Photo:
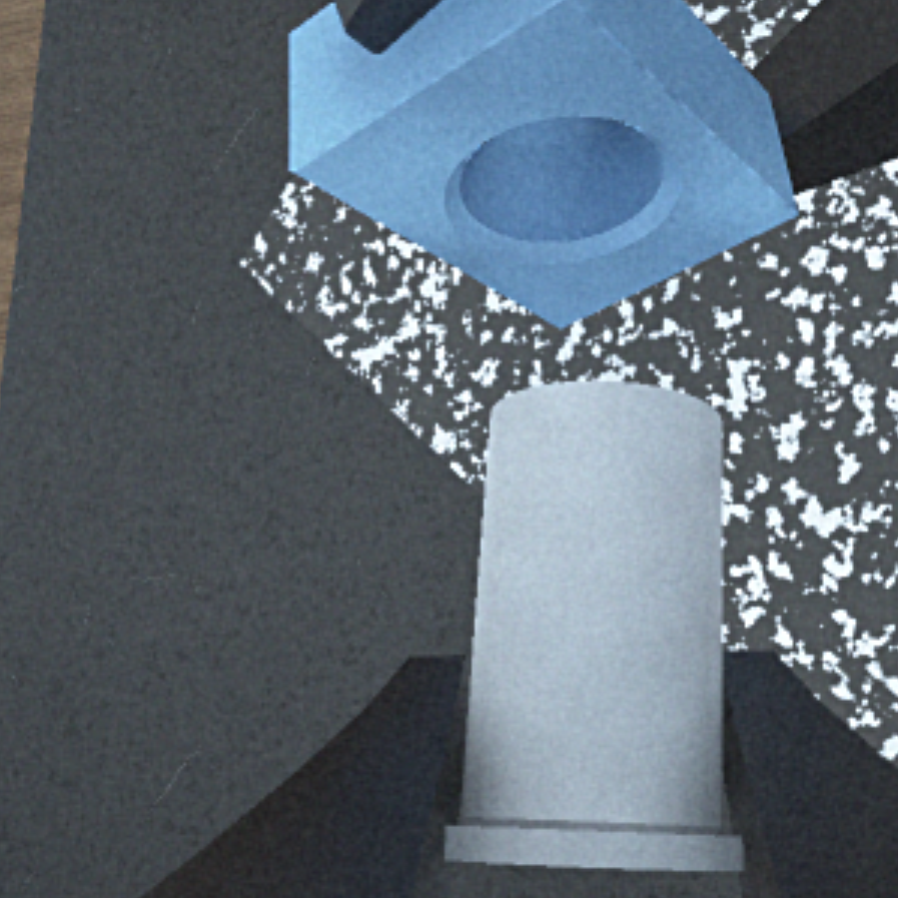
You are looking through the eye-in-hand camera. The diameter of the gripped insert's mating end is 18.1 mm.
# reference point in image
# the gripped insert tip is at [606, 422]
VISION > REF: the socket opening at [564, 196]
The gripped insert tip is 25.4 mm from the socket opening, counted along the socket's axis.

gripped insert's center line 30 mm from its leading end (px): [591, 833]
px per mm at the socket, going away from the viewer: 6.6
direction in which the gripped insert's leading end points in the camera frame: [0.04, -0.93, 0.37]
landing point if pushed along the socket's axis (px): [569, 166]
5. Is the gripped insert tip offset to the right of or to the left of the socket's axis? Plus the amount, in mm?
right, 0.9 mm
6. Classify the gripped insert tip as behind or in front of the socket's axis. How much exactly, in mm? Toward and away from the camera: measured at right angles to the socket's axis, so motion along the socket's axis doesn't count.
in front, 4.2 mm
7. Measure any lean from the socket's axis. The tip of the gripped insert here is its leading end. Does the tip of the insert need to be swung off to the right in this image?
No.
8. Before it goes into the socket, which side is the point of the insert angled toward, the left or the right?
It's angled toward the right.
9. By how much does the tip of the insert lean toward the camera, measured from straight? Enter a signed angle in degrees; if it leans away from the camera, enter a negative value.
6°
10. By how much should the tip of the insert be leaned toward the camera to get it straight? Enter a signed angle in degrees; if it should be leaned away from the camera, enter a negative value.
-6°
